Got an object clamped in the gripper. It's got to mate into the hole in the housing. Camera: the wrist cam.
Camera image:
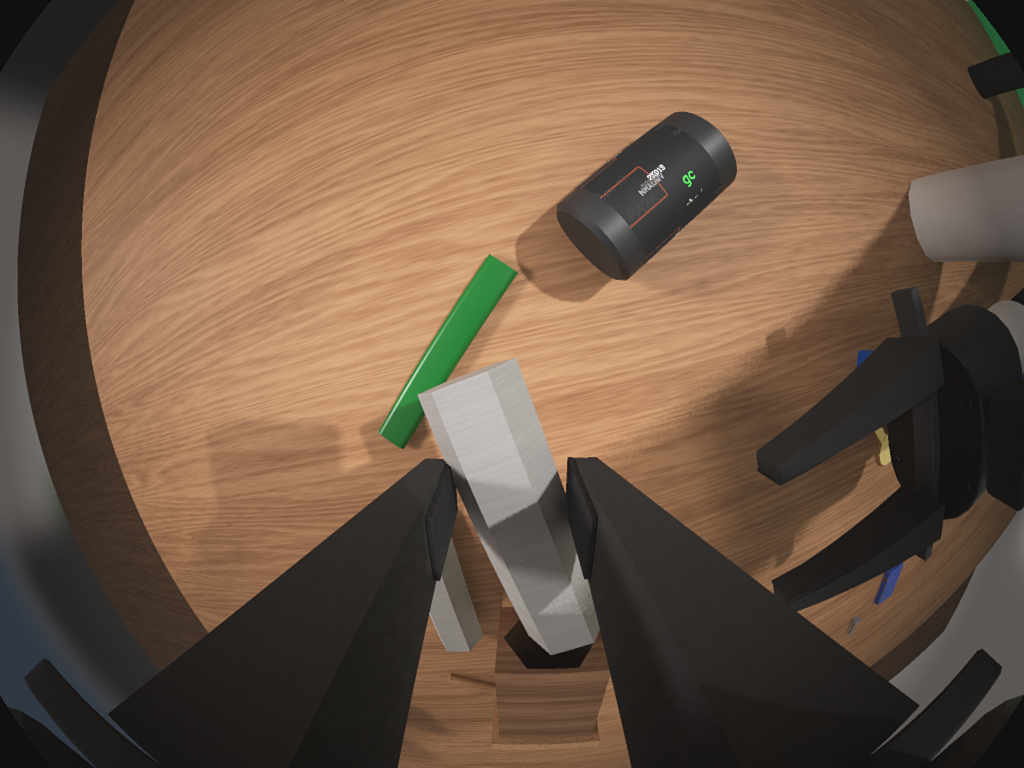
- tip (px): (568, 624)
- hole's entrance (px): (551, 637)
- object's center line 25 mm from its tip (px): (541, 563)
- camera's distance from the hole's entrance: 11.9 cm
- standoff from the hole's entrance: 4 mm
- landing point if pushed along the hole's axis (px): (566, 633)
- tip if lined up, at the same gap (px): (552, 628)

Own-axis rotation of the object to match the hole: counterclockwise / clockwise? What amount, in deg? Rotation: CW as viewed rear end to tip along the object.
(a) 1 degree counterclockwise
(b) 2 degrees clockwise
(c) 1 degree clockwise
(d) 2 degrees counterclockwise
b

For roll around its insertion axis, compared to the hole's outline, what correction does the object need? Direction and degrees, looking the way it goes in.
Clockwise 2°

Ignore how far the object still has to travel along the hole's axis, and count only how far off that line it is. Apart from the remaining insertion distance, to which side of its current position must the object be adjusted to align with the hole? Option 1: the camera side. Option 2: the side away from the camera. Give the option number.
1

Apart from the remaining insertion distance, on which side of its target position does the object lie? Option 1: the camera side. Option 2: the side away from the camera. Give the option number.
2

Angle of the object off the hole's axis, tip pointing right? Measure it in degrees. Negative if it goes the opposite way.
20

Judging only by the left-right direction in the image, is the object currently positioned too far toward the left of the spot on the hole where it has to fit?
No
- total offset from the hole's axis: 5 mm
